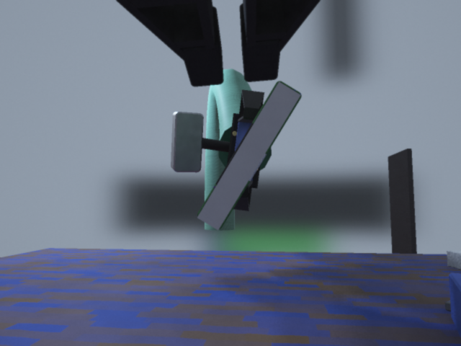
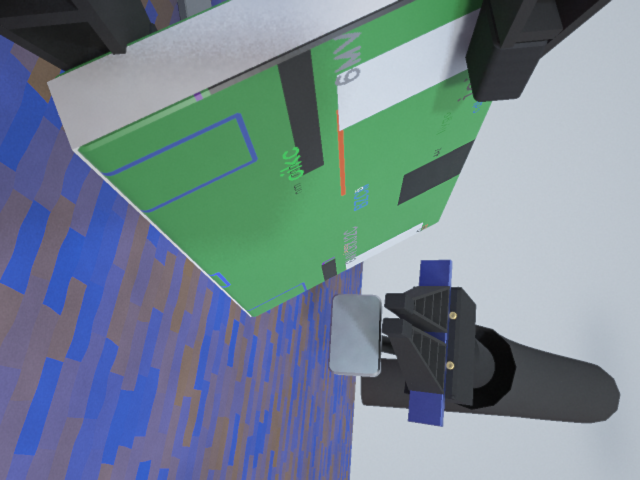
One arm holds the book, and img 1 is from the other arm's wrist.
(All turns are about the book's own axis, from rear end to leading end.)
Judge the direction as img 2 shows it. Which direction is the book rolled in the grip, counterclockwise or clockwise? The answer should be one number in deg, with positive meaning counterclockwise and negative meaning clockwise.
24
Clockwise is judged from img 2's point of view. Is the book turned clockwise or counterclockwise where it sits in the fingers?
counterclockwise
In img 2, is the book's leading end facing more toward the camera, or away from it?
away
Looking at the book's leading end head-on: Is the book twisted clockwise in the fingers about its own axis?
yes
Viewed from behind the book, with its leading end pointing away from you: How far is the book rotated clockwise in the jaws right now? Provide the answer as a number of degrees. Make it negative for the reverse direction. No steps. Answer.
-24
